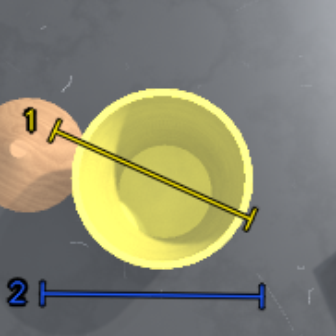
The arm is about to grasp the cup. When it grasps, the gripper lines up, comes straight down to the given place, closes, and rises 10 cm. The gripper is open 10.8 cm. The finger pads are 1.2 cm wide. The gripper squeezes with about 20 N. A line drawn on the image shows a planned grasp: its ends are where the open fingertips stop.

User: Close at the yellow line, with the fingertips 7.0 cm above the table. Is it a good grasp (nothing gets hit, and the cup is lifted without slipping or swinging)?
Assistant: Yes.
